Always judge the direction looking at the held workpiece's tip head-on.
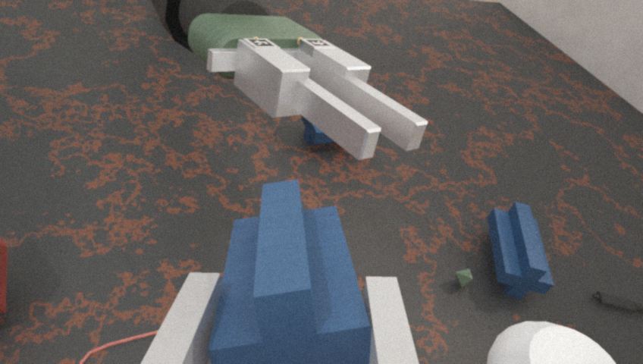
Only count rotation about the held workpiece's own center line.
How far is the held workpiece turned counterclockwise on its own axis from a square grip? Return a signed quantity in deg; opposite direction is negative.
-7
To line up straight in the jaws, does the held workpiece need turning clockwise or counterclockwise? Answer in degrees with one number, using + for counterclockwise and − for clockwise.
7
